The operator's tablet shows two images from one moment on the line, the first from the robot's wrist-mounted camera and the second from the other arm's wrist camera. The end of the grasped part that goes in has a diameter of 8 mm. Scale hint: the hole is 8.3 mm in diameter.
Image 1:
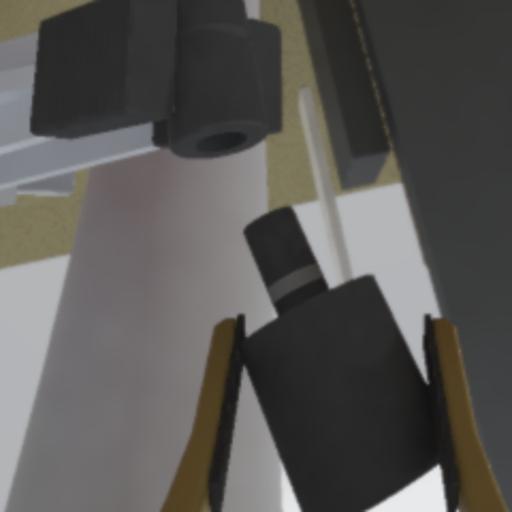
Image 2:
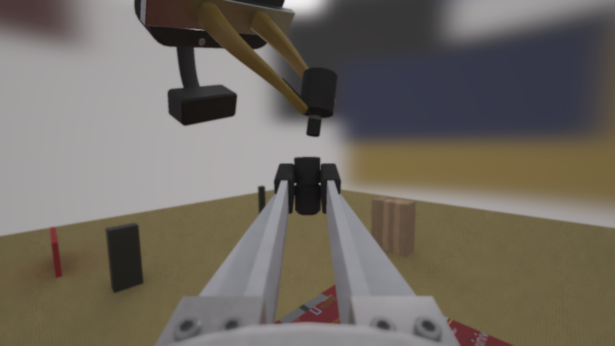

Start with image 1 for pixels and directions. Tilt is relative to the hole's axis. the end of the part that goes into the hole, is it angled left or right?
left
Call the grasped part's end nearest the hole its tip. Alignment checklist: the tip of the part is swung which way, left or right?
left
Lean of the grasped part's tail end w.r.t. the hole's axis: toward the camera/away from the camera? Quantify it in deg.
1 degree toward
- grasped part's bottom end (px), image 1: (267, 219)
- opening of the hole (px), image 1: (220, 142)
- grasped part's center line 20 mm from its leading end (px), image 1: (327, 357)
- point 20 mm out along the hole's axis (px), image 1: (242, 278)
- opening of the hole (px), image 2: (307, 157)
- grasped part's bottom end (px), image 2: (312, 135)
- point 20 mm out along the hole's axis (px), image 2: (306, 122)
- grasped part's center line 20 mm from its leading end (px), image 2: (317, 102)
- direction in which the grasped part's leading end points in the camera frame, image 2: [-0.13, 0.99, -0.07]
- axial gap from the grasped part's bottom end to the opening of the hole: 13 mm
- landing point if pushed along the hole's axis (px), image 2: (313, 157)
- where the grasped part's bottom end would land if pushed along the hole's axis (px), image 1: (252, 136)
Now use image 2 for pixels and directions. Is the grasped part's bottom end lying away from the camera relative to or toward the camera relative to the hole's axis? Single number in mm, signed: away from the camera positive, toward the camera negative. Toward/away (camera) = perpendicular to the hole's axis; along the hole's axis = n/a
4
